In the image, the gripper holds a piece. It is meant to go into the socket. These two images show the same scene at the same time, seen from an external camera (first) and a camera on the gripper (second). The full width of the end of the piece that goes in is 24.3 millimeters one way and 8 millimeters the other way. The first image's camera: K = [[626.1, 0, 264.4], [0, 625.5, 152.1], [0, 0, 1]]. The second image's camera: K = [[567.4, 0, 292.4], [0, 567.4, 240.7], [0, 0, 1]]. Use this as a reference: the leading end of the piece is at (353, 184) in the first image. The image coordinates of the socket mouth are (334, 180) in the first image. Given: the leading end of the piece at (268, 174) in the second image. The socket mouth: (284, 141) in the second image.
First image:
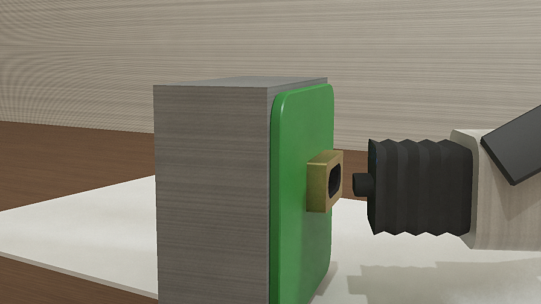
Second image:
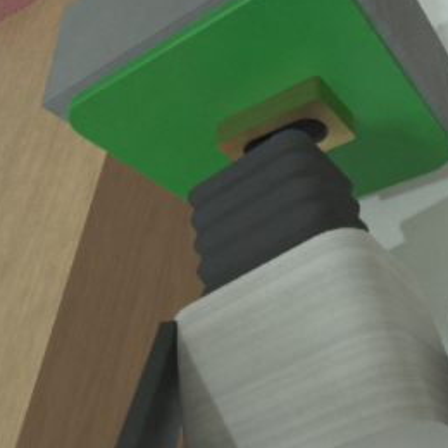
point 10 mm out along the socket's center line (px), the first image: (356, 181)
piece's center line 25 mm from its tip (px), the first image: (410, 185)
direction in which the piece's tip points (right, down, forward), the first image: [-1.00, -0.01, 0.08]
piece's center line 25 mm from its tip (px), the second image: (283, 238)
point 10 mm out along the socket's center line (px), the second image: (285, 168)
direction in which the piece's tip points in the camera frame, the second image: [-0.20, -0.80, 0.57]
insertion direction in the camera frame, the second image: [-0.02, -0.88, 0.47]
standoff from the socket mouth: 9.8 mm
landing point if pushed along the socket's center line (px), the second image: (268, 149)
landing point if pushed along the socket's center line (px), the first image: (332, 183)
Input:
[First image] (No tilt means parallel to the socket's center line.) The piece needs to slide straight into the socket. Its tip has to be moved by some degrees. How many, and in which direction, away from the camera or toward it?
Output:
13 degrees, away from the camera.
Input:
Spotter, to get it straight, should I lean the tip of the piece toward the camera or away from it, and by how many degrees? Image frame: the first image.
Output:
Away from the camera, 13°
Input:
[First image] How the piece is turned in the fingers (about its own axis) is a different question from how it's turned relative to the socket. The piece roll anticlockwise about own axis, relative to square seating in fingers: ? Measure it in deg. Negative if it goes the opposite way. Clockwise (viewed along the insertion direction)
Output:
29
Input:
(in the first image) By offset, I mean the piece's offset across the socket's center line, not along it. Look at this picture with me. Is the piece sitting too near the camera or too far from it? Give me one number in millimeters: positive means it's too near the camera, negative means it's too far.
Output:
+6.3 mm
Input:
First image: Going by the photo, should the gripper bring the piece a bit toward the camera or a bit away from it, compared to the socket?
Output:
A bit away from the camera, 6.3 mm.
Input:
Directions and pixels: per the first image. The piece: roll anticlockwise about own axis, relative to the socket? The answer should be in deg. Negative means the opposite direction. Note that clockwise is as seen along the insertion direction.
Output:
-2
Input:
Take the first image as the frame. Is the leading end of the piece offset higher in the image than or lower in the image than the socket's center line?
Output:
lower
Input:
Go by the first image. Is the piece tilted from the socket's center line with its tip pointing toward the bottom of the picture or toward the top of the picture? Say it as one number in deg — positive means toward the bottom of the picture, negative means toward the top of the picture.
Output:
3
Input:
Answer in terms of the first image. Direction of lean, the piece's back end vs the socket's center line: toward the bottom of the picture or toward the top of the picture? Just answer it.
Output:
up
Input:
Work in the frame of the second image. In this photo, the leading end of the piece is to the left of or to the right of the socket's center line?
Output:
left
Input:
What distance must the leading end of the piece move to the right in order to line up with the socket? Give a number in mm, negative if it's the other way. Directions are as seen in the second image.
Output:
5.3
